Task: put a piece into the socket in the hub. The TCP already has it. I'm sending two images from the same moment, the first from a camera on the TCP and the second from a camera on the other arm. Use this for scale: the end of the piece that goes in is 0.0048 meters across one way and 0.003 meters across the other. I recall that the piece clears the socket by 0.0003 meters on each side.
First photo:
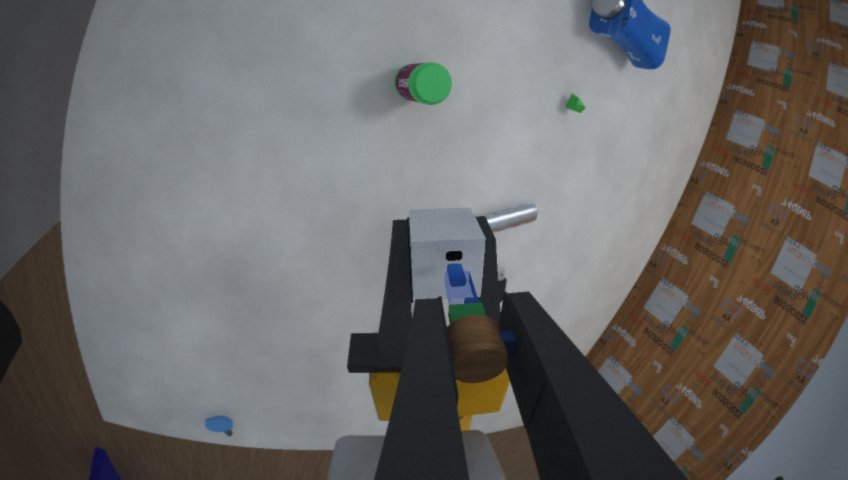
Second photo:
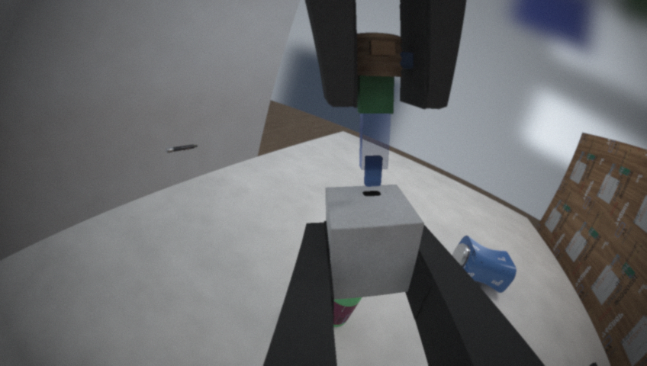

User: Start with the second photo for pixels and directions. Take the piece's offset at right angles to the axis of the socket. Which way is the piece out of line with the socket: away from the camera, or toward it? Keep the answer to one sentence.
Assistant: It is out of line toward the camera.
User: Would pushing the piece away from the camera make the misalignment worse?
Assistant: No
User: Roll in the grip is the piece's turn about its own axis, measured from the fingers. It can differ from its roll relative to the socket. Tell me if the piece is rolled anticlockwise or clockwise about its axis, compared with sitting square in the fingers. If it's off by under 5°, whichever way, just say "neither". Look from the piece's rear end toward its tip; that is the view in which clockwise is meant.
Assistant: neither
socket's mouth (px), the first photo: (454, 255)
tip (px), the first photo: (454, 267)
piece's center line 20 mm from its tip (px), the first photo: (464, 308)
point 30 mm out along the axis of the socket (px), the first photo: (471, 318)
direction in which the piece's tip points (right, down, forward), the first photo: [-0.06, -0.46, 0.88]
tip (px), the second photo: (372, 184)
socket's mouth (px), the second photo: (371, 193)
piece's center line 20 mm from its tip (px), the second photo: (375, 114)
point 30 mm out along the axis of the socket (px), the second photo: (375, 90)
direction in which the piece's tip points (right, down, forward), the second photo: [0.03, 0.91, 0.41]
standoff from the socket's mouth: 3.8 mm
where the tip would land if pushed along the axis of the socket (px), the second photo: (371, 196)
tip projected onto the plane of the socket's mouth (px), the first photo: (452, 261)
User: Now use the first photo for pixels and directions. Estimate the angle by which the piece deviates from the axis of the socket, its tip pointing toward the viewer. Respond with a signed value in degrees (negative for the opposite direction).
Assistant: -0.1
